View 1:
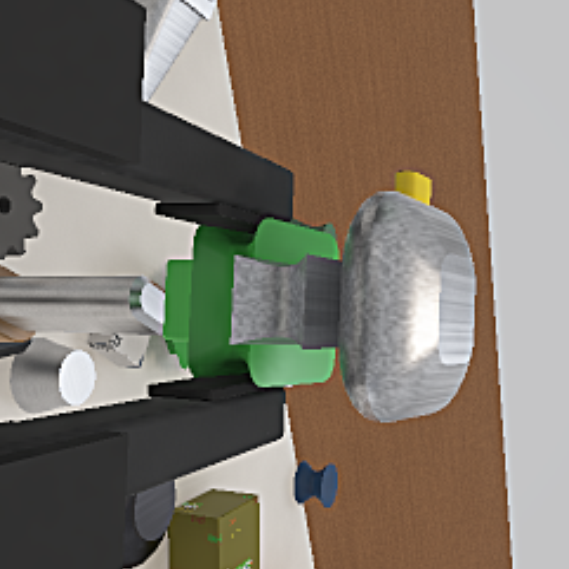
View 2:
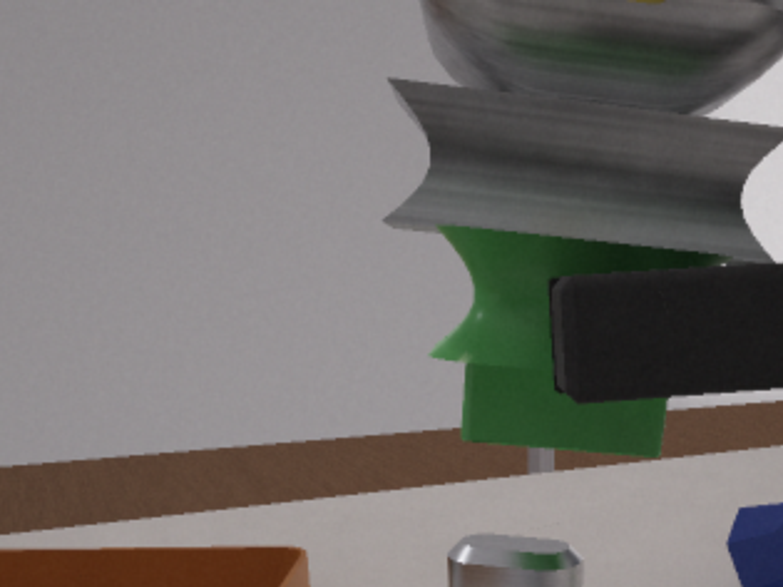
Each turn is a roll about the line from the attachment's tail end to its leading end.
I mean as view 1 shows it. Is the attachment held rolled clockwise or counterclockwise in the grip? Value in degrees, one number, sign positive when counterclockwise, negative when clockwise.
-1
